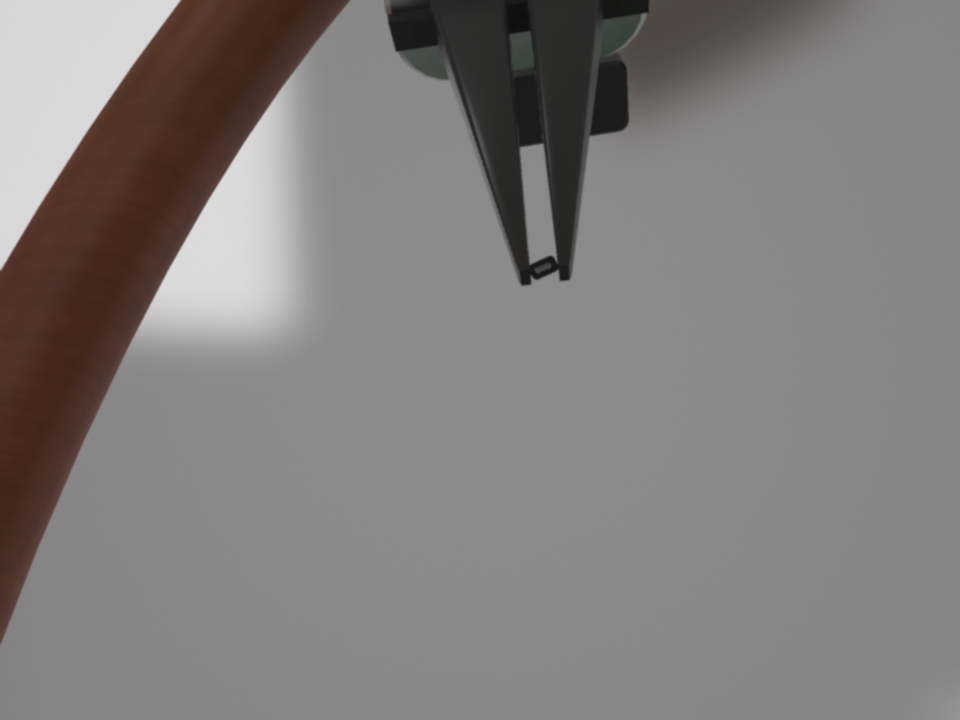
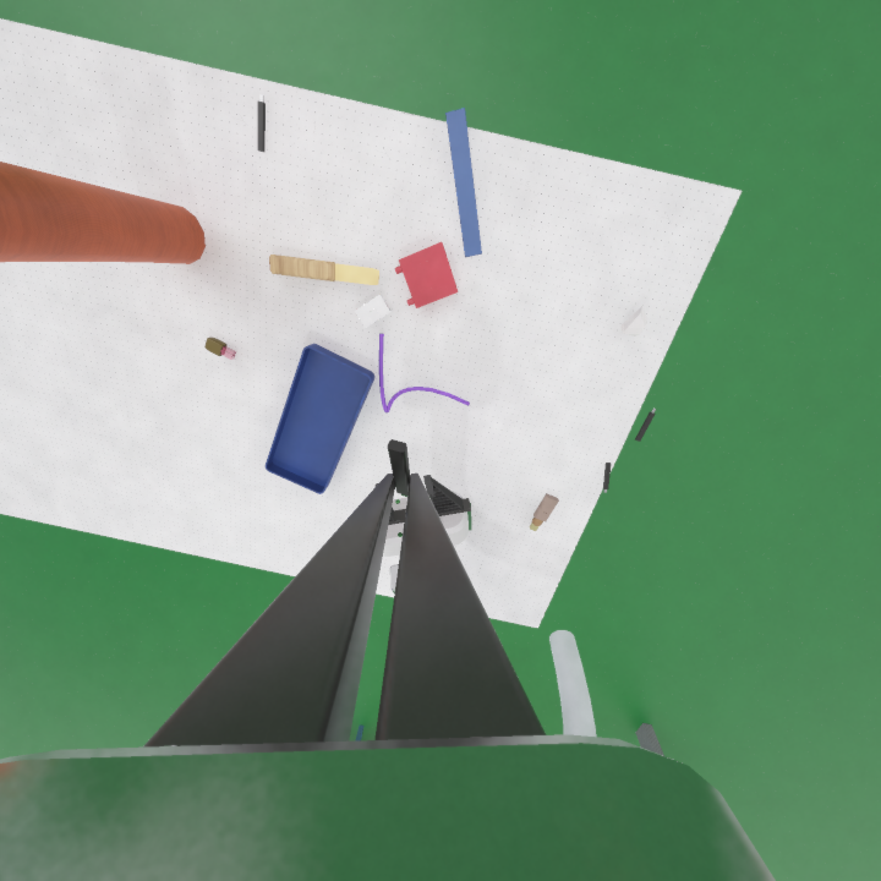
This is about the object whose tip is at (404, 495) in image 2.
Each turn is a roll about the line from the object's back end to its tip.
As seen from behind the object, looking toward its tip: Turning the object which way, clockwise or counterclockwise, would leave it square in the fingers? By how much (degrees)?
counterclockwise, 17 deg

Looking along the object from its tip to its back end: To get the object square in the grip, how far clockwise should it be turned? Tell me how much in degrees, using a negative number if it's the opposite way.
17
